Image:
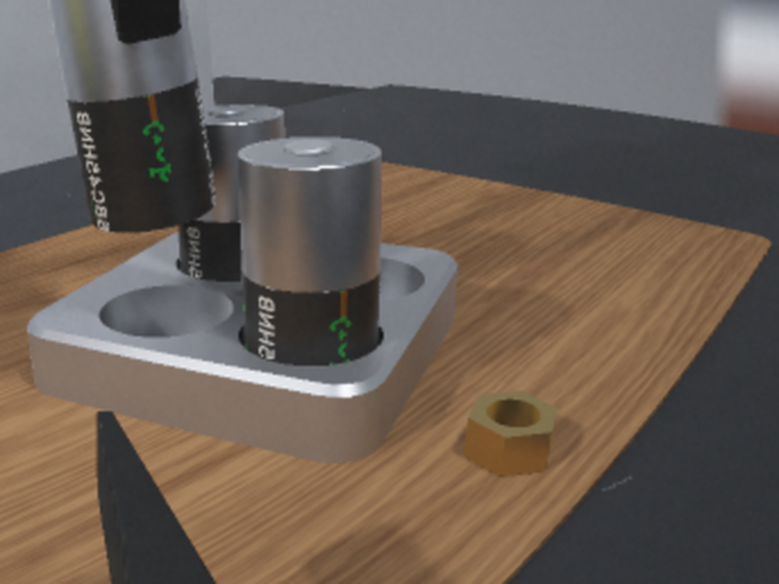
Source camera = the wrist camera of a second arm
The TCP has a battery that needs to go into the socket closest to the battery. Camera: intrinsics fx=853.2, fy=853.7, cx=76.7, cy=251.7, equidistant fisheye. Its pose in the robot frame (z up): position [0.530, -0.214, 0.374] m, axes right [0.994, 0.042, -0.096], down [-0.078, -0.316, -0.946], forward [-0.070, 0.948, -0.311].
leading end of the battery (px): (153, 210)
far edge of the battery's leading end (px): (151, 192)
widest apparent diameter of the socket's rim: 134 px
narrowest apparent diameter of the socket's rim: 51 px
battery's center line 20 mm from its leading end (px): (140, 136)
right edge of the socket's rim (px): (232, 304)
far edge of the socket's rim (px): (164, 285)
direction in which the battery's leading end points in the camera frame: [0.18, 0.92, 0.34]
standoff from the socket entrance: 26.4 mm
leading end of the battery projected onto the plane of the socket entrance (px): (160, 304)
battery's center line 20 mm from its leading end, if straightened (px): (147, 134)
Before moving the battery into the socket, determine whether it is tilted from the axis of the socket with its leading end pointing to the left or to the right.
right
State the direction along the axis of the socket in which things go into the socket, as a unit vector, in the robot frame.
[0.00, 0.00, -1.00]
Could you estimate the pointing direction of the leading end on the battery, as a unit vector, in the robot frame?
[0.09, 0.04, -1.00]
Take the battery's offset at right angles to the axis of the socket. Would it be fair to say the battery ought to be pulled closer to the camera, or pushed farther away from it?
pulled
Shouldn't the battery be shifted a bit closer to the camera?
Yes
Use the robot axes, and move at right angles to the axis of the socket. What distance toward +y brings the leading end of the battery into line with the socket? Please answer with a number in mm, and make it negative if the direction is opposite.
-3.5
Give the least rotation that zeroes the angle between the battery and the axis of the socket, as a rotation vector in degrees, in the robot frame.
[-2, 5, 0]
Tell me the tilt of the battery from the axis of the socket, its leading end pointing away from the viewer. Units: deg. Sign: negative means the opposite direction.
2
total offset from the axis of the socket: 3.8 mm
